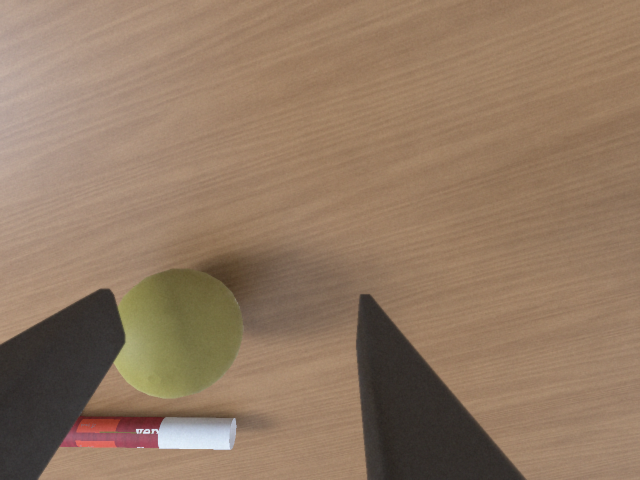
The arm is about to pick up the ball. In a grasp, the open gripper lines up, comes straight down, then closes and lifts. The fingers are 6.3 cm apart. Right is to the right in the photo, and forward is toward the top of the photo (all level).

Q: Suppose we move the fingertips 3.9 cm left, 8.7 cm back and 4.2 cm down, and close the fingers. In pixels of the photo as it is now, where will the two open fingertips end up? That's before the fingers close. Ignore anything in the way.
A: (125, 406) and (260, 409)

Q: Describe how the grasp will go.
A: The fingers miss it, and close on air.
